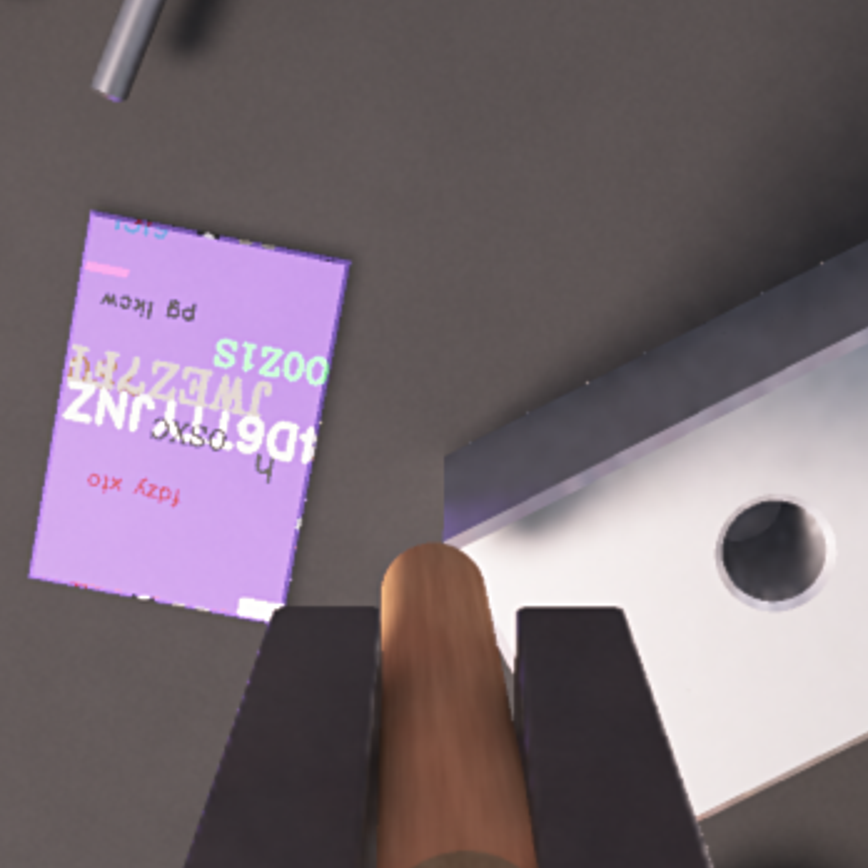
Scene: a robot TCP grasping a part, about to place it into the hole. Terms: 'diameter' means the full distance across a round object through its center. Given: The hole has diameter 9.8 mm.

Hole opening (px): (775, 553)
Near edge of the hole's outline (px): (760, 504)
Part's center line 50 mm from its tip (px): (454, 820)
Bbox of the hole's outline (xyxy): [723, 502, 828, 604]
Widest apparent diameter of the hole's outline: 106 px
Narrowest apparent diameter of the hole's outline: 101 px
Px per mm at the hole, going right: 10.8
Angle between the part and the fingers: 10°
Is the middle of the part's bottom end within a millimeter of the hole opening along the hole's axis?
No
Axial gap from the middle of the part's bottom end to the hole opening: 11.7 mm
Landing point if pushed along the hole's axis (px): (435, 558)
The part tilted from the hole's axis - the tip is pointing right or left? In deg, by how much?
Left, 2°
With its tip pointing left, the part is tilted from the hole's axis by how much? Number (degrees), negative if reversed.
2
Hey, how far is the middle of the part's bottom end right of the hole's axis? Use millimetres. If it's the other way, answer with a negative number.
-30.2
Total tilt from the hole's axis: 2°
